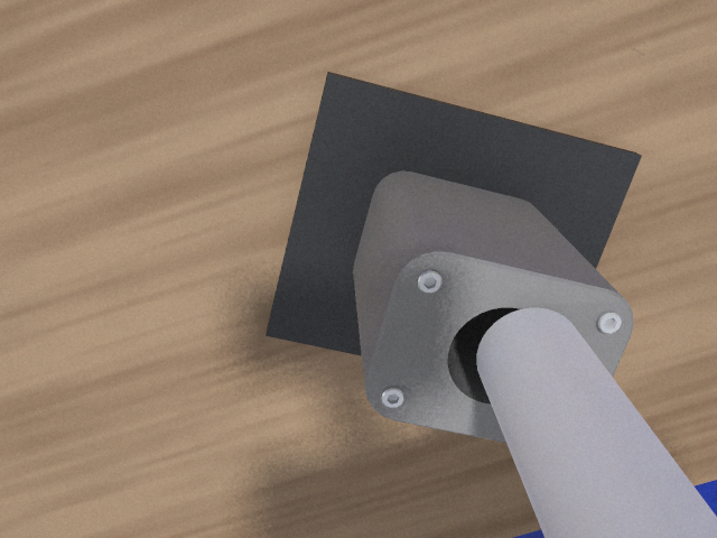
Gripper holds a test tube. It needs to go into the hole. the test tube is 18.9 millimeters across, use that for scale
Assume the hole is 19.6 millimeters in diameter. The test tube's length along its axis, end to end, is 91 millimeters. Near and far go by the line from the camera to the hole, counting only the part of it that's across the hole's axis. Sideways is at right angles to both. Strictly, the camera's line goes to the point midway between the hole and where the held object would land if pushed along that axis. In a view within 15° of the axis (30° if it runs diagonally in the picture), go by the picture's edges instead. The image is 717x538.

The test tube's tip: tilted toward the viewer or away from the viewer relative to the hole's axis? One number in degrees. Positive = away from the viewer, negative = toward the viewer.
0

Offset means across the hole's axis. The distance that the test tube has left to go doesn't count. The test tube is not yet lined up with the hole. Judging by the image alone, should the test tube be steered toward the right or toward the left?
Toward the left

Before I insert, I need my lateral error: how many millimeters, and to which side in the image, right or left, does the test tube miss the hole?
4.4 mm, right
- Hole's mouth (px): (501, 357)
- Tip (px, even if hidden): (527, 353)
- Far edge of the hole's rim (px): (523, 398)
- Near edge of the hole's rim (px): (479, 314)
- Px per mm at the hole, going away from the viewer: 4.8
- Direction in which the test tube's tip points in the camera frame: [-0.04, -0.36, 0.93]
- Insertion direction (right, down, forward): [-0.05, -0.36, 0.93]
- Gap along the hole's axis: 0.2 mm
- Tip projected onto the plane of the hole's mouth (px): (527, 353)
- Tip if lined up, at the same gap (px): (502, 357)
